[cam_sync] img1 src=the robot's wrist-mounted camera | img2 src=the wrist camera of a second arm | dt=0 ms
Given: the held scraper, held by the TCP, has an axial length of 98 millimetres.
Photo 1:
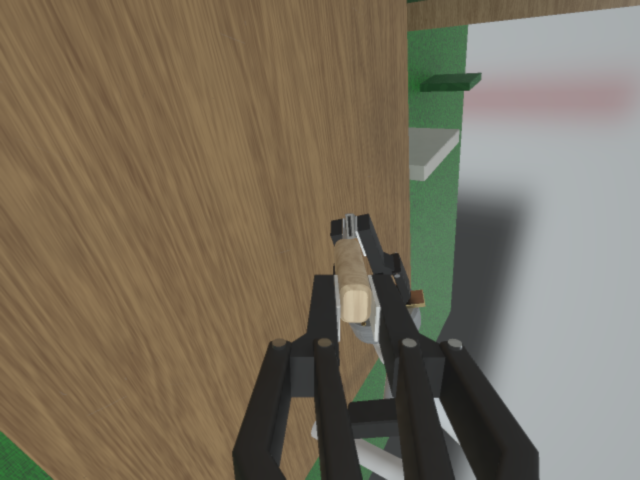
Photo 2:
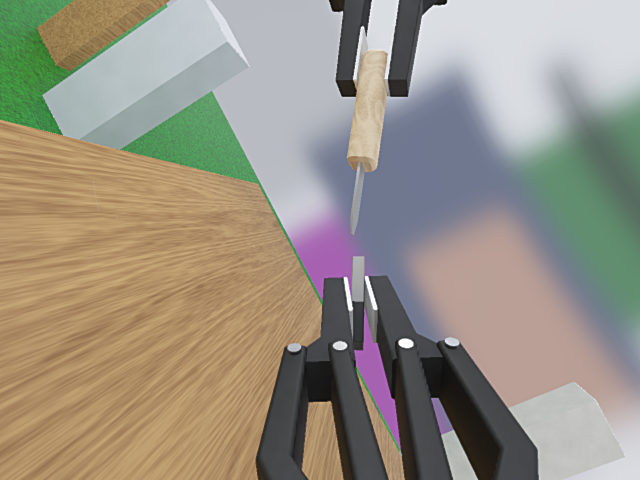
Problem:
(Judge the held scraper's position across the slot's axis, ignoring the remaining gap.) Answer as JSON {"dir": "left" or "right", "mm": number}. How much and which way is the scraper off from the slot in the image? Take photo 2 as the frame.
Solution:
{"dir": "left", "mm": 4.1}
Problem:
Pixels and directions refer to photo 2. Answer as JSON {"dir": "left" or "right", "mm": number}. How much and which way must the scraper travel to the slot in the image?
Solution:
{"dir": "right", "mm": 4.1}
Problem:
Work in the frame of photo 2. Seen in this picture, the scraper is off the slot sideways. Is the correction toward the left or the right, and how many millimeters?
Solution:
Toward the right, 4.1 mm
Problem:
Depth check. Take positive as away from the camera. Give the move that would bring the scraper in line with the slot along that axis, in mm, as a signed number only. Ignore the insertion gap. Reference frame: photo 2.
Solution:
+4.8
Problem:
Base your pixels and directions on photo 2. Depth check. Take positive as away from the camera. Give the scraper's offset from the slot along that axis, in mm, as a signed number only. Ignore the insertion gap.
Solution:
-4.8
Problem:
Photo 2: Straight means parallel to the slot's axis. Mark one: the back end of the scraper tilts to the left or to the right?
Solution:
right
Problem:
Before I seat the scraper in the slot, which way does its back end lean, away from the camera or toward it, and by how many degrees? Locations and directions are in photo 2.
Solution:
Toward the camera, by 21 degrees.
